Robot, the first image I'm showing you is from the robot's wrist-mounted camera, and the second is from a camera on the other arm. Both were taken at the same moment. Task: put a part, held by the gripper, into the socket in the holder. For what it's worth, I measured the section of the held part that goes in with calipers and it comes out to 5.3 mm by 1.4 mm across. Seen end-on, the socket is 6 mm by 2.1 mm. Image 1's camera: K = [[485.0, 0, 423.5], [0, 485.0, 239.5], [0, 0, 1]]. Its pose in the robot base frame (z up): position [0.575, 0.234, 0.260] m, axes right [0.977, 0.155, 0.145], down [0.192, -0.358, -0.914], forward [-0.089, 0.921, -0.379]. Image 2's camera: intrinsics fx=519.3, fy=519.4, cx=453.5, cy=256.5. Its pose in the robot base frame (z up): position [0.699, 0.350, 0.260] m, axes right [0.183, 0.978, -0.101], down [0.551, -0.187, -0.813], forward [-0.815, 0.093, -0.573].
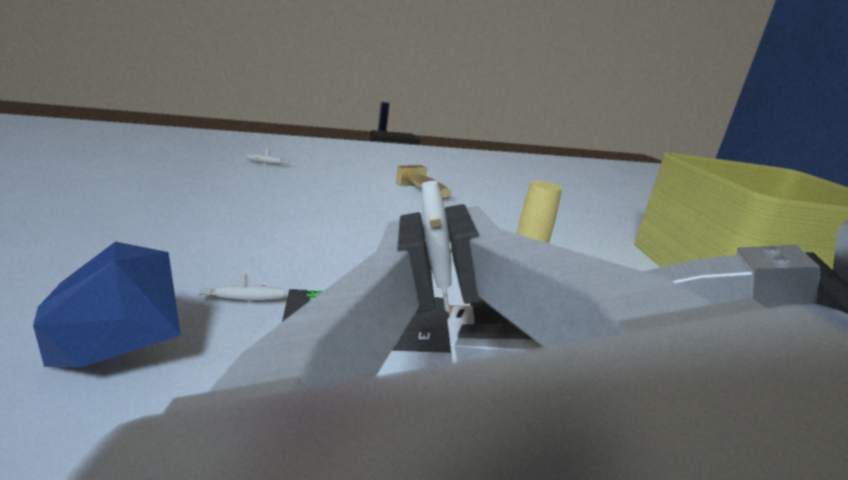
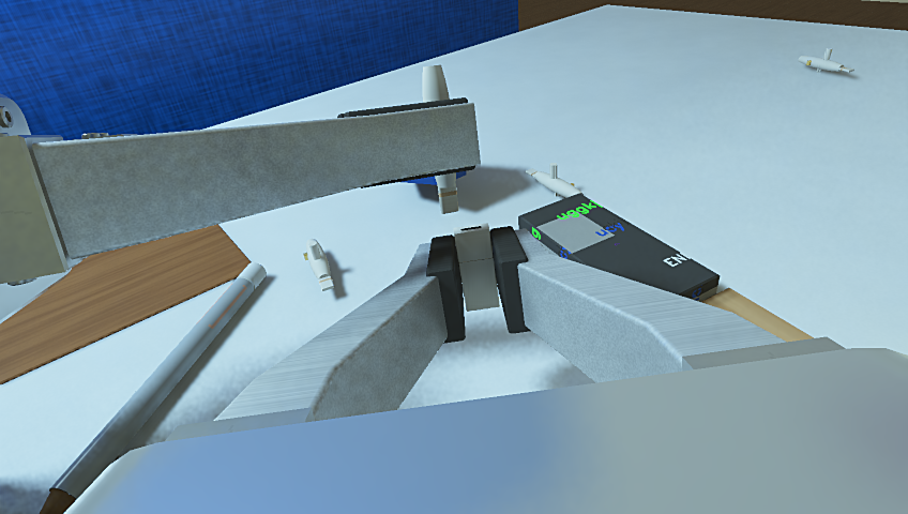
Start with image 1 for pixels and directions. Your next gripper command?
Swing the part's rear end 2° to the near side, pivoting on its tip. Turn it 19° clockwise, as seen from its rear end. Shift the part 4 mm right and 4 mm to the far side. Then slide it straight in.
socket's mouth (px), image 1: (460, 313)
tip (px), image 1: (447, 307)
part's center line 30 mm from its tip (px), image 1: (434, 214)
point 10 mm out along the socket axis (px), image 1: (457, 285)
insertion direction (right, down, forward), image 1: [0.12, 0.93, 0.35]
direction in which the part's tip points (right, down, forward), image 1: [0.14, 0.94, 0.31]
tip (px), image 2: (450, 212)
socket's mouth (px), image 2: (471, 228)
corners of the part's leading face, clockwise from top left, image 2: (440, 213), (458, 210), (459, 211), (442, 214)
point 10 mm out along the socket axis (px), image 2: (466, 193)
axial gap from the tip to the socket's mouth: 5 mm
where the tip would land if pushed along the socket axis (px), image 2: (452, 228)
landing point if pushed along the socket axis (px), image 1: (448, 321)
